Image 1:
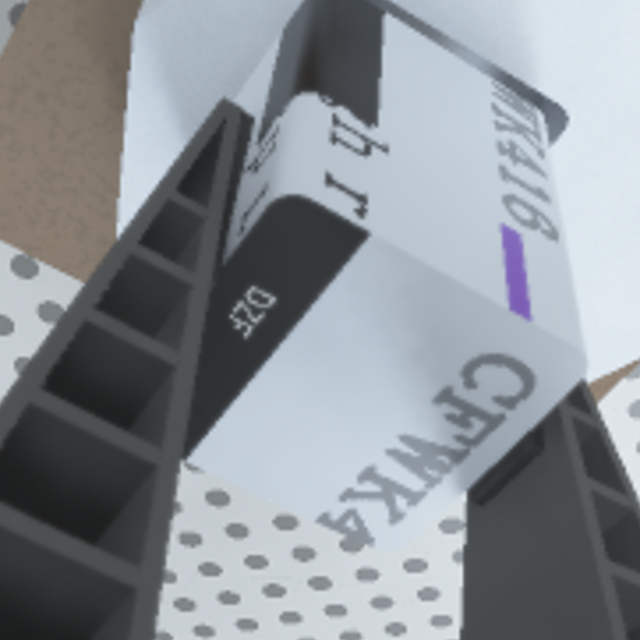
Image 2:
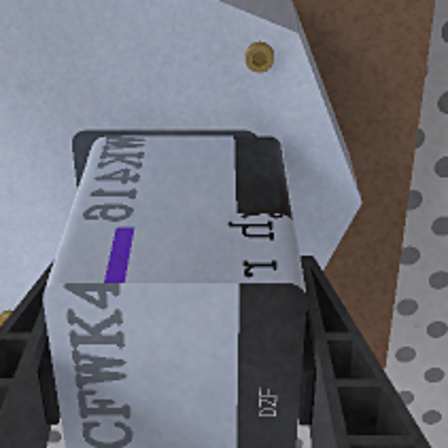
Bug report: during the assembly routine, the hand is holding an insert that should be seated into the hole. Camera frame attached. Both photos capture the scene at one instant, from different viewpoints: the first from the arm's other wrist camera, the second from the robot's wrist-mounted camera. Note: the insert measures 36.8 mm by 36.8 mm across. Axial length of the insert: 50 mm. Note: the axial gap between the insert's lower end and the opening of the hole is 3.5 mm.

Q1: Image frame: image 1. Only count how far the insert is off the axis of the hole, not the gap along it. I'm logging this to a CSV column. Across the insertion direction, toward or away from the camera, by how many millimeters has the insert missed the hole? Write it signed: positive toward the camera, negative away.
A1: 2
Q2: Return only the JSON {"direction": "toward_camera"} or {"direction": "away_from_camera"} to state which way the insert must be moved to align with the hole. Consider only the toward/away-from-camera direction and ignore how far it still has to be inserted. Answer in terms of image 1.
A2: {"direction": "away_from_camera"}
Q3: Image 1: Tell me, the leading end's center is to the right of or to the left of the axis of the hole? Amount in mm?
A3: Left, 4 mm
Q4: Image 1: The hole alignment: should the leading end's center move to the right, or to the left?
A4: Right
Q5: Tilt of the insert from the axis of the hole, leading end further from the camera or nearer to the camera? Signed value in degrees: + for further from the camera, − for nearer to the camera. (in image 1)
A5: 0.9
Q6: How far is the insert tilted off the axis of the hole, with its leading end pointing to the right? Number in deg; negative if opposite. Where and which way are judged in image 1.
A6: 1.2
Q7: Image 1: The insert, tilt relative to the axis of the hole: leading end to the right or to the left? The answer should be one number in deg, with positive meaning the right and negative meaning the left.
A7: 1.2
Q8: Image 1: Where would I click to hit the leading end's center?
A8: (363, 147)
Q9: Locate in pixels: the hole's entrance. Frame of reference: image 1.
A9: (392, 147)
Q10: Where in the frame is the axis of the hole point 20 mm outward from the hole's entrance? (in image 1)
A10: (392, 231)
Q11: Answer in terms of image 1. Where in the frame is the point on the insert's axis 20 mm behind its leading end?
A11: (357, 231)
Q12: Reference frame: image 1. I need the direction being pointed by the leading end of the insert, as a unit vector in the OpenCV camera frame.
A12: [0.02, -0.55, 0.84]
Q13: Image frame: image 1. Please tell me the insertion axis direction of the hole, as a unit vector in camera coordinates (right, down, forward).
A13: [-0.01, -0.56, 0.83]
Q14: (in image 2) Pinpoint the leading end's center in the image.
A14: (189, 220)
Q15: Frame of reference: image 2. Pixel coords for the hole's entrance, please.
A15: (168, 213)
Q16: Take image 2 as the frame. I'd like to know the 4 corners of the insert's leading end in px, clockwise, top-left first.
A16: (90, 136), (283, 136), (276, 294), (105, 294)
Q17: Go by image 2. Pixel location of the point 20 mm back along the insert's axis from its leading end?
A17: (185, 274)
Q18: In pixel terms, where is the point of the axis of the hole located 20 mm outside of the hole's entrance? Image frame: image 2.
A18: (160, 265)
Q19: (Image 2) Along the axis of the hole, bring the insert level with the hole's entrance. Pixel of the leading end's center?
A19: (190, 211)
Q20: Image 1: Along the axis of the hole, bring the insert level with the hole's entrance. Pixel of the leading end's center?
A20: (364, 134)
